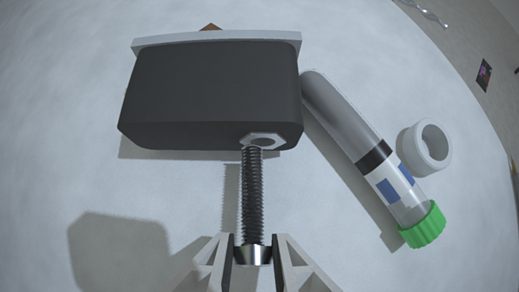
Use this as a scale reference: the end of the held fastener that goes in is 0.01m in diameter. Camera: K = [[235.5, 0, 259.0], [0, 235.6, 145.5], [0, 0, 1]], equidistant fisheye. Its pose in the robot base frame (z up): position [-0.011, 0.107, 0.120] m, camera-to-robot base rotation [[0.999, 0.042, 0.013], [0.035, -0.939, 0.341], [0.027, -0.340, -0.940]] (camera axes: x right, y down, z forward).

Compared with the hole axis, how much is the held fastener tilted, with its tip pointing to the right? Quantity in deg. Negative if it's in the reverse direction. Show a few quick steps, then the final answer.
Tip at (251, 148)
50 mm back along its center line: (252, 262)
If it were straight, that would be at (251, 261)
The difference has a component of 1.6 px to the right
At about 2.47 px/mm, that's 1.6 / 2.47 = 0.6 mm
Its tail end leans asin(0.6 / 50) = 1° that way, so its tip points to the left
Final answer: -1
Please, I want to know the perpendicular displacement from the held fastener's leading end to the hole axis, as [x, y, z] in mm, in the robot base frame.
[4.9, 0.2, 2.5]
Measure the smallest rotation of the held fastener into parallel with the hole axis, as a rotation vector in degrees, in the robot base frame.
[6, 0, -1]
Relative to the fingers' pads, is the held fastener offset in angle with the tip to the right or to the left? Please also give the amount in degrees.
left, 1 degree
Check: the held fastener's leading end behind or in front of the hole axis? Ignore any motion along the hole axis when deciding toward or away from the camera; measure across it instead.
behind
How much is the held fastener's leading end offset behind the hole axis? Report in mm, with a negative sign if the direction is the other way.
2.4
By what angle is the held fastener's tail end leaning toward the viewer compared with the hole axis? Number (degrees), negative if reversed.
6
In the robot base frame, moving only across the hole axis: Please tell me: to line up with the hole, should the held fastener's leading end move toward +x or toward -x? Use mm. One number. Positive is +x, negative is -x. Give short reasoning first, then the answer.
Move to the right ≈ 4.9 mm, along [1.00, 0.04, 0.02]
Move away from the viewer ≈ -2.4 mm, along [0.02, 0.00, -1.00]
x: 4.9 × 1.0 + -2.4 × 0.02 = 4.9 mm
Final answer: 4.9
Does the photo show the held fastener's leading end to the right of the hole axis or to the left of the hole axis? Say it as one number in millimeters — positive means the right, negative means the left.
-4.9
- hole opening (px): (262, 142)
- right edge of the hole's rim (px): (275, 142)
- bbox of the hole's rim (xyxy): [250, 137, 275, 146]
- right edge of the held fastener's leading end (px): (262, 148)
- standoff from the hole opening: 2.1 mm
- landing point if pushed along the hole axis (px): (252, 144)
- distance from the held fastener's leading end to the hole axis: 5.5 mm
